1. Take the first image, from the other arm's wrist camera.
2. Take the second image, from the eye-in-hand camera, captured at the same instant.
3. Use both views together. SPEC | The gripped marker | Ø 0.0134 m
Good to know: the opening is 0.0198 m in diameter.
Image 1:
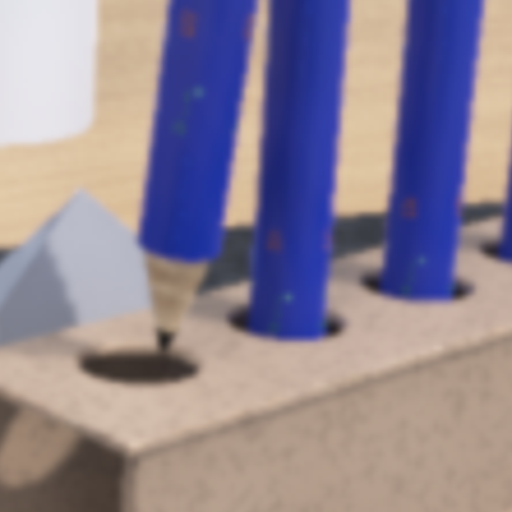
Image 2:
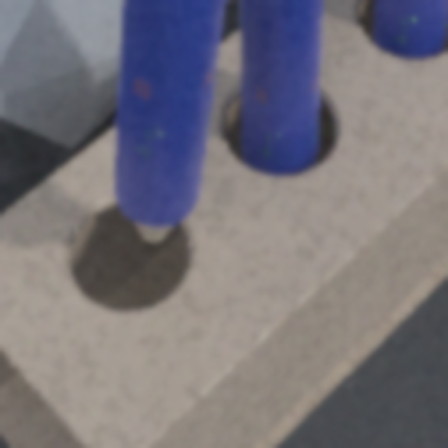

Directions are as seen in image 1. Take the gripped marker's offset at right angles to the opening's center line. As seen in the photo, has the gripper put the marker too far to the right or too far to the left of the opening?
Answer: It has put it too far to the right.
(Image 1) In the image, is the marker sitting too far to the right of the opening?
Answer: Yes
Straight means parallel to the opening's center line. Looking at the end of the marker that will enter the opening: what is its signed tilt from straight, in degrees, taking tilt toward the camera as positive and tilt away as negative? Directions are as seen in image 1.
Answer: -5°
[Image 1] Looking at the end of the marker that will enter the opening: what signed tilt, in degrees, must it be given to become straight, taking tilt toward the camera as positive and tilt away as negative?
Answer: 5°
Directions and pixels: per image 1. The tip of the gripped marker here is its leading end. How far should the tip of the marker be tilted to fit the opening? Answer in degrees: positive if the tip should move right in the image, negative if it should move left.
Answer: +5°
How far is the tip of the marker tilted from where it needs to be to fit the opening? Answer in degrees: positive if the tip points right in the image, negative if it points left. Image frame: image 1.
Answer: -5°
